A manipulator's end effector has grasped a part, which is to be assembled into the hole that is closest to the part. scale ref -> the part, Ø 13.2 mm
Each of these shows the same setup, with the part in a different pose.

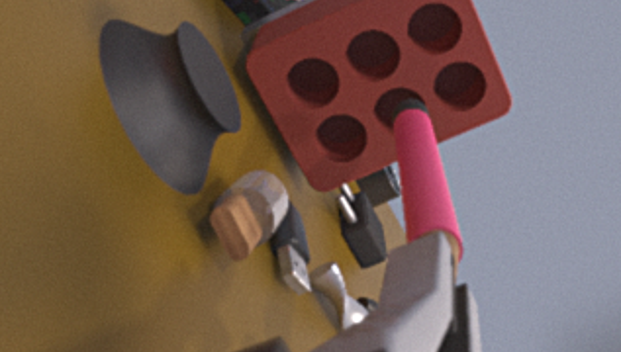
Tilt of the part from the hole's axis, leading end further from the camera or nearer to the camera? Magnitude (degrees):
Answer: 4° further
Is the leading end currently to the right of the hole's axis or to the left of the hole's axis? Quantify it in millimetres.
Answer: 3.6 mm right
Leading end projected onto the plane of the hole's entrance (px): (407, 101)
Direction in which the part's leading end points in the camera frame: [-0.07, -0.49, 0.87]

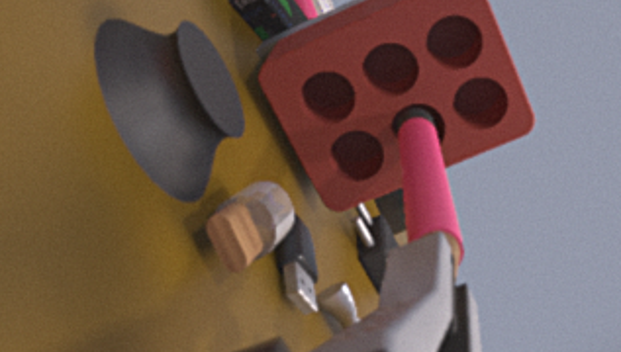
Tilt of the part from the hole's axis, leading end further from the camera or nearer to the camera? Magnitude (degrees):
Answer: 2° further
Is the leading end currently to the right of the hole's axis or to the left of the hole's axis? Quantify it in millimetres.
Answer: 0.7 mm left
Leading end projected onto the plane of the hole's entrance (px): (415, 123)
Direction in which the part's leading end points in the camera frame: [-0.05, -0.46, 0.89]

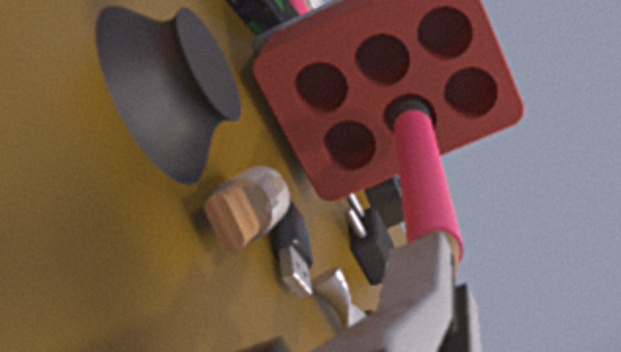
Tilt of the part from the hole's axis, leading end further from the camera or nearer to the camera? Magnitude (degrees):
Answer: 0°
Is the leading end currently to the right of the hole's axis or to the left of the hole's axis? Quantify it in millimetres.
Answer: 0.6 mm right
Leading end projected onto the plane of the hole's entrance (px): (409, 110)
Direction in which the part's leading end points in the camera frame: [-0.07, -0.48, 0.87]

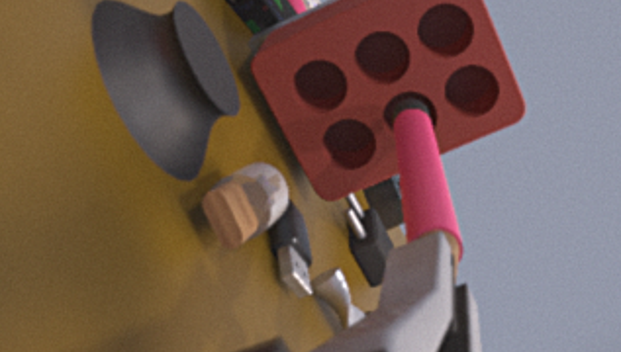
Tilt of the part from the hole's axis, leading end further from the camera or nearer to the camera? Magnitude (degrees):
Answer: 0°
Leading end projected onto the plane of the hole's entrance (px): (409, 111)
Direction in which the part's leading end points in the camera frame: [-0.07, -0.49, 0.87]

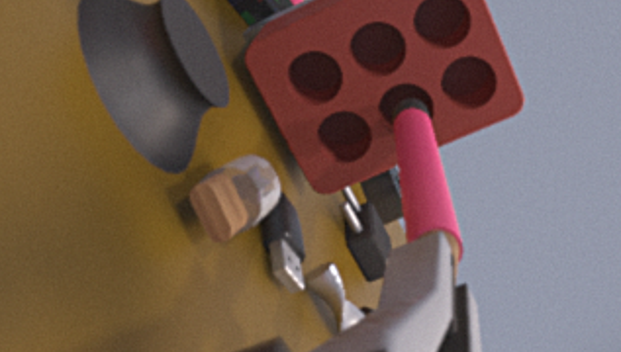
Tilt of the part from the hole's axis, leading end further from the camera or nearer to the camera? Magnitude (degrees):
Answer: 0°
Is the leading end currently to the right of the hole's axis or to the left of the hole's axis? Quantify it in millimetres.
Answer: 1.1 mm right
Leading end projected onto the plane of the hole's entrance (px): (409, 113)
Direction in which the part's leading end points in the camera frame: [-0.07, -0.49, 0.87]

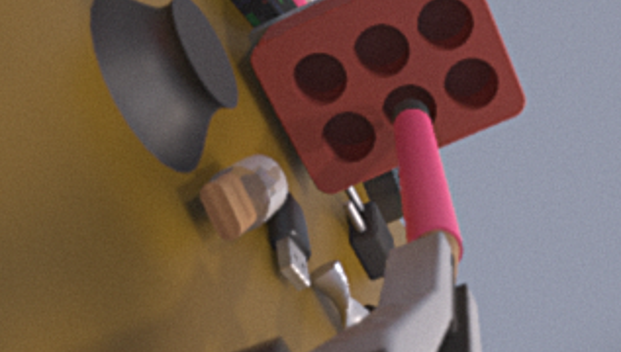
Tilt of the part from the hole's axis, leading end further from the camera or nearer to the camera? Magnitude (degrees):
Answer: 0°
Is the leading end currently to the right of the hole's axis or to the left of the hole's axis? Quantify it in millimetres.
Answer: 0.0 mm
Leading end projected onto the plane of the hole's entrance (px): (409, 110)
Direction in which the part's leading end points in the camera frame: [-0.07, -0.49, 0.87]

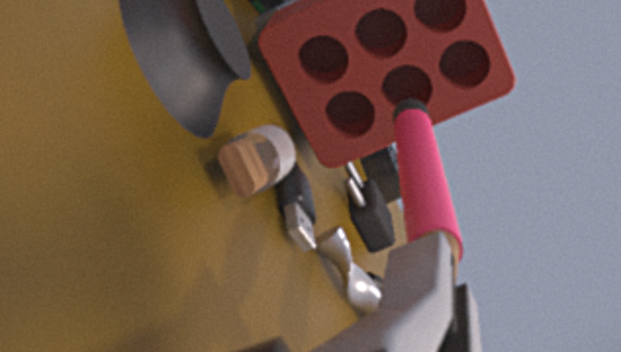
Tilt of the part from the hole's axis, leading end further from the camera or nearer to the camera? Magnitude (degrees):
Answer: 0°
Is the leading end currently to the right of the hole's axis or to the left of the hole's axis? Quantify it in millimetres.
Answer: 0.7 mm left
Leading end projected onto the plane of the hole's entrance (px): (406, 95)
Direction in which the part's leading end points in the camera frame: [-0.07, -0.49, 0.87]
